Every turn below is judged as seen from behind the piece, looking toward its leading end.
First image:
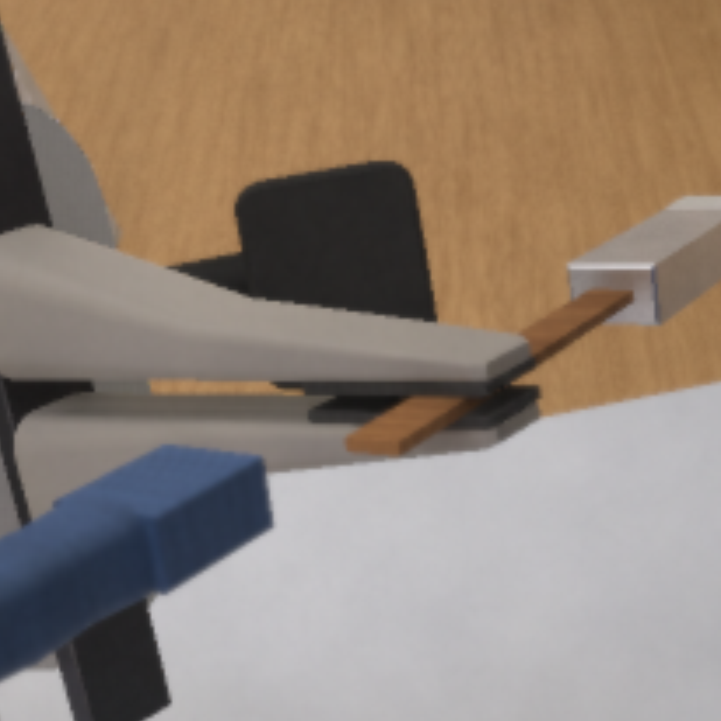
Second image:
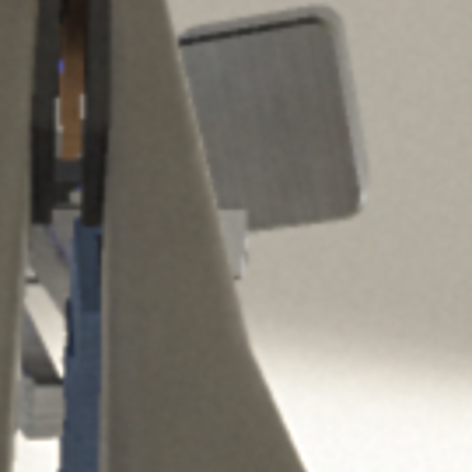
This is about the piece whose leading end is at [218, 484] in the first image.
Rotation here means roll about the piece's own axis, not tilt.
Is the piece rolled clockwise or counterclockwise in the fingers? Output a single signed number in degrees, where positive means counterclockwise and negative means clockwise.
2
